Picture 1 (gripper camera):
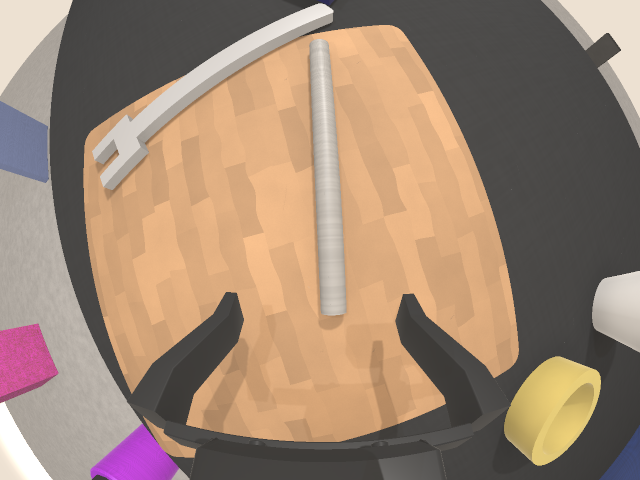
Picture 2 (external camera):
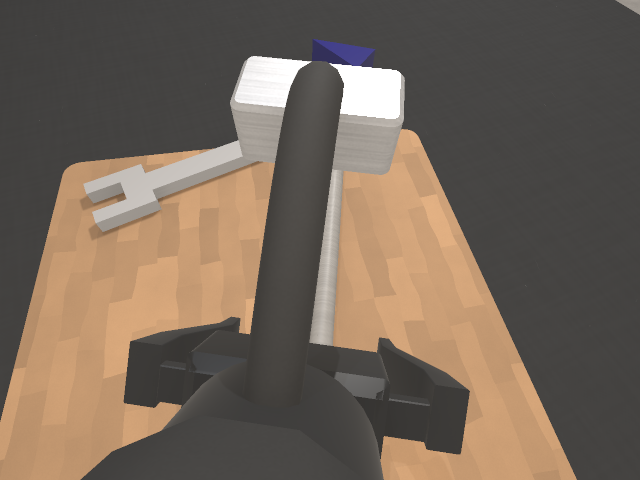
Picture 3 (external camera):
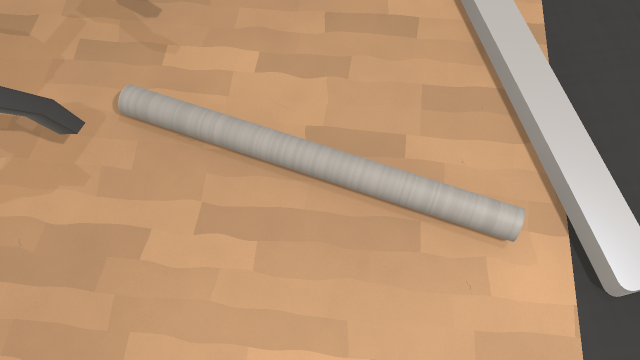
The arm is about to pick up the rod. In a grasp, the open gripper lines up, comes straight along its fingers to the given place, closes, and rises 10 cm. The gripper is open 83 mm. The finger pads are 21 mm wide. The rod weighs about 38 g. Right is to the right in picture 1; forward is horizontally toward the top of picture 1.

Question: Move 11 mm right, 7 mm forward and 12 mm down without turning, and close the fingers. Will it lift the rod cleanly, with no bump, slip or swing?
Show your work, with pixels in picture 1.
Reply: Open fingertips: (265, 292) and (410, 292)
Their height above the table: 27 mm
Way in: clear.
Between the pads: nothing. They close 5 mm short of it.
Answer: No
